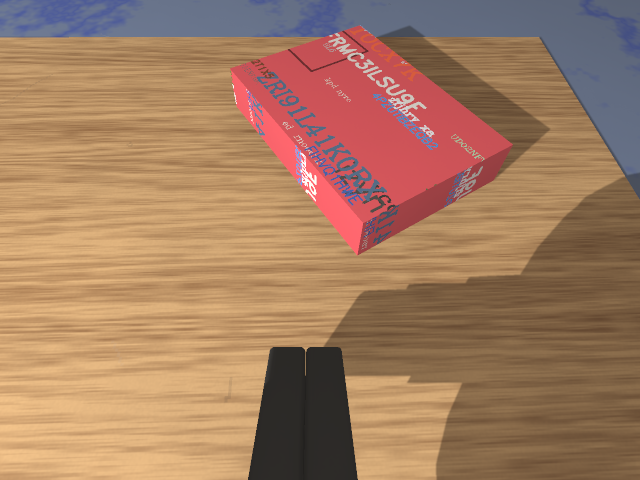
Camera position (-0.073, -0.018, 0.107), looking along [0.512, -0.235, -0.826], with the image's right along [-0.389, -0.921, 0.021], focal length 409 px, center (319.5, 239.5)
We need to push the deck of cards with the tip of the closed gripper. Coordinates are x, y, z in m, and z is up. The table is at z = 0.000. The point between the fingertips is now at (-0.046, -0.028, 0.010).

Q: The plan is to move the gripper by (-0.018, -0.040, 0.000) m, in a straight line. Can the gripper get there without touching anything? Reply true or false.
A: true

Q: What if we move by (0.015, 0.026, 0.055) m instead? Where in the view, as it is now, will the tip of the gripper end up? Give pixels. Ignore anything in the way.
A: (70, 205)
